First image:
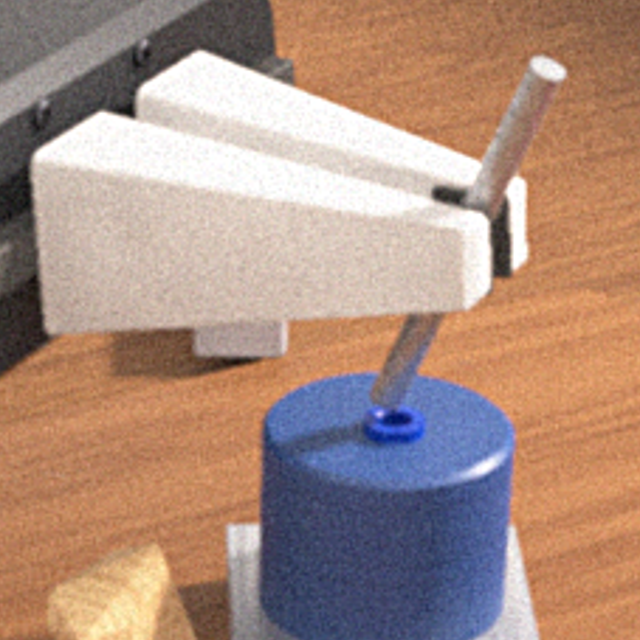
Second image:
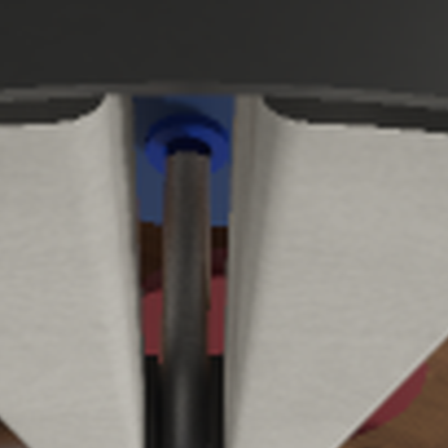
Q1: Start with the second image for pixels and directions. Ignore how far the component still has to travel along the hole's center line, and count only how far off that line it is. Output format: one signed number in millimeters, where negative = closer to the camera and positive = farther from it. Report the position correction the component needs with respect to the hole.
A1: 2.0
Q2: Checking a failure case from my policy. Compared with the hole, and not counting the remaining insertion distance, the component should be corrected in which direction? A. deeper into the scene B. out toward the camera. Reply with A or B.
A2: A
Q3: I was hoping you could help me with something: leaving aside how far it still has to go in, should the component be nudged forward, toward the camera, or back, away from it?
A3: back
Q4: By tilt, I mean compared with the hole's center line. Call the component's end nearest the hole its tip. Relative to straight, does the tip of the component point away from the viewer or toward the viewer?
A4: toward
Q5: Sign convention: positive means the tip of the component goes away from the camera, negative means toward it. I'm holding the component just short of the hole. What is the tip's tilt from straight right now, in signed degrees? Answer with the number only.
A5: -22
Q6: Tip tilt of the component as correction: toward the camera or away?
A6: As correction, the tip should be tilted 22° away from the camera.
